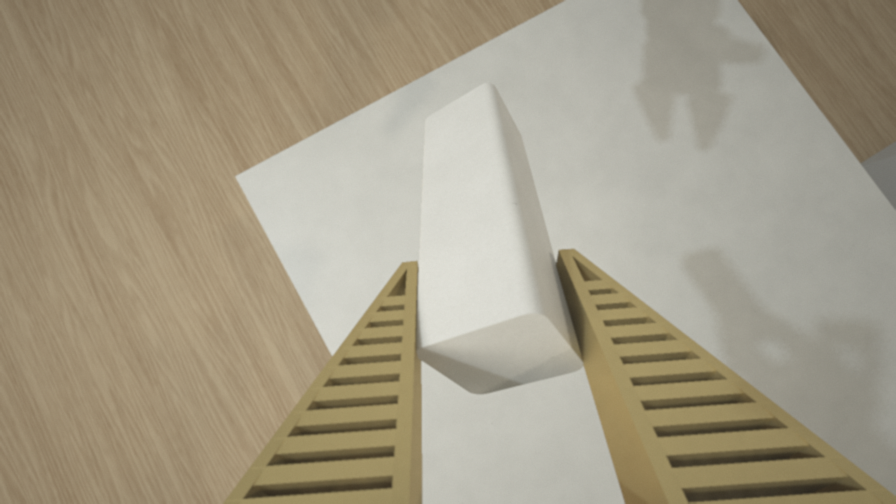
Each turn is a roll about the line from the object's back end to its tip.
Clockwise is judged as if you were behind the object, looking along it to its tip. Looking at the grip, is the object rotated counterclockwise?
yes
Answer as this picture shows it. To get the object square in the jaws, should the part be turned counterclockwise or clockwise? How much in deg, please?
clockwise, 28 deg
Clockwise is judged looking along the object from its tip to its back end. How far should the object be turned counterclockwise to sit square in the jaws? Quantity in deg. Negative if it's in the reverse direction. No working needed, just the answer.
28
